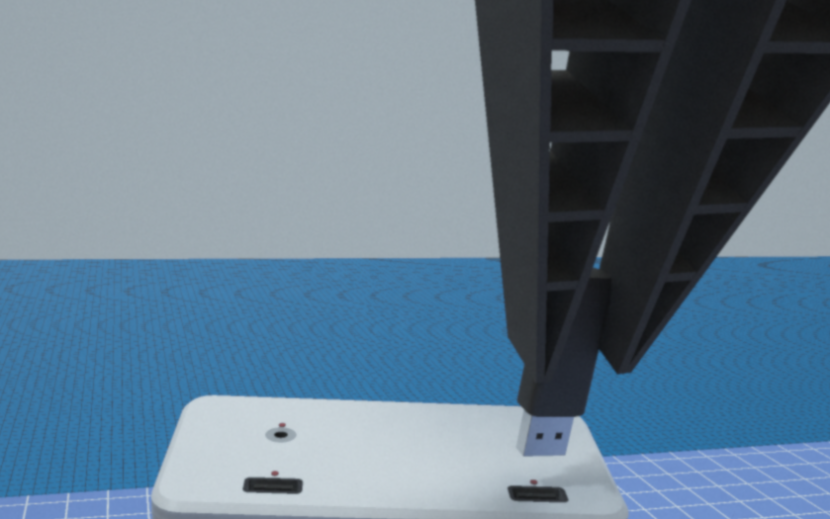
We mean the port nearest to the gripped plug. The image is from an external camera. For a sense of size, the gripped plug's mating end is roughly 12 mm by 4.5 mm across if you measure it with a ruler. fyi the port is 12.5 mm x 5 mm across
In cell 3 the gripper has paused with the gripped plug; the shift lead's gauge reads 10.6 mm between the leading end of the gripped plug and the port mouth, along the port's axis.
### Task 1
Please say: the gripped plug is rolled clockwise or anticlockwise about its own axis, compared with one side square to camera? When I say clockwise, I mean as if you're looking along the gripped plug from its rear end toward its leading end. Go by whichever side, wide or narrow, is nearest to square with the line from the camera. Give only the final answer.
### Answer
Anticlockwise
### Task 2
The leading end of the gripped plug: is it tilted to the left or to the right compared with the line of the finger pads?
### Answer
Left
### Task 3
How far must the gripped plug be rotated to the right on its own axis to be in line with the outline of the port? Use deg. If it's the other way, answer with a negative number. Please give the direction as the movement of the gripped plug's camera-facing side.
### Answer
-16
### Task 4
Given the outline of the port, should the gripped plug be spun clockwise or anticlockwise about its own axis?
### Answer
Clockwise
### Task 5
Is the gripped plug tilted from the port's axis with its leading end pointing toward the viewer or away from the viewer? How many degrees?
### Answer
Toward, 2 degrees
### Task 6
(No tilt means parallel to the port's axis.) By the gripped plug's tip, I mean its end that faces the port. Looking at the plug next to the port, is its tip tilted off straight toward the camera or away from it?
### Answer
Its tip is tilted off toward the camera.
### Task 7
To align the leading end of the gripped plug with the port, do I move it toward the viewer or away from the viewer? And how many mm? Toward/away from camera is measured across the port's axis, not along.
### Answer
Toward, 2 mm
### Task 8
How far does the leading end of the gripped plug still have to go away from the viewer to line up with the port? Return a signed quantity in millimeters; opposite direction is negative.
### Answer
-2
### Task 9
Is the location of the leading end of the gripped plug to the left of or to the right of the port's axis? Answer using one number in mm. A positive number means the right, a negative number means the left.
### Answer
0
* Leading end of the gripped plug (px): (540, 452)
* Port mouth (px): (537, 494)
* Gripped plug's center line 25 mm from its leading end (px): (560, 360)
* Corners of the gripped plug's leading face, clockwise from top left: (515, 447), (557, 447), (565, 456), (522, 457)
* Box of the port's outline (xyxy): [511, 487, 564, 500]
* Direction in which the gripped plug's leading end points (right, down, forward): [-0.15, 0.95, 0.26]
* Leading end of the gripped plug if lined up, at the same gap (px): (541, 456)
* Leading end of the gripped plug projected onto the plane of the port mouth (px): (536, 489)
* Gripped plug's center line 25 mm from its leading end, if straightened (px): (550, 359)
